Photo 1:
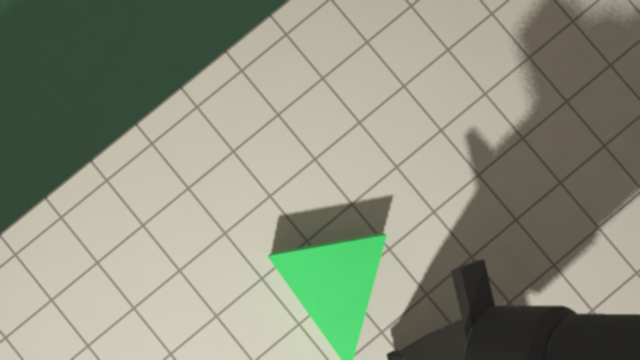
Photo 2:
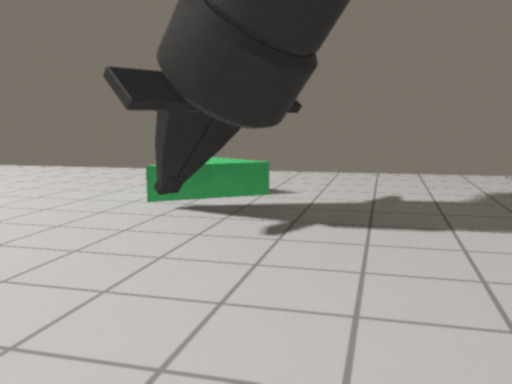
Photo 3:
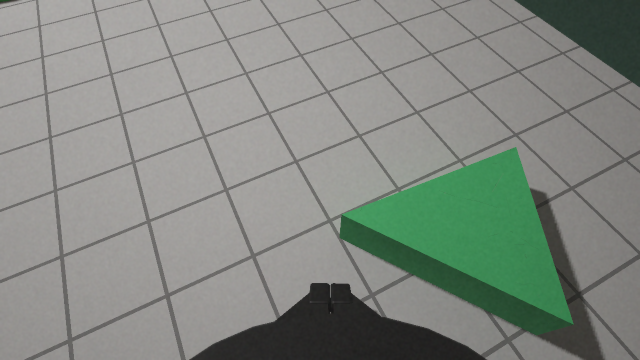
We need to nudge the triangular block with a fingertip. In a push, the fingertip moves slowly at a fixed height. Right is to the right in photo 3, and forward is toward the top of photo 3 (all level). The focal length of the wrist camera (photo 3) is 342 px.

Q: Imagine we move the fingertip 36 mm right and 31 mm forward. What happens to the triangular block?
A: It slides, and turns clockwise by about 25° (seen from above).

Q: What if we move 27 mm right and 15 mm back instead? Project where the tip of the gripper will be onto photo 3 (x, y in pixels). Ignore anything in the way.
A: (407, 335)
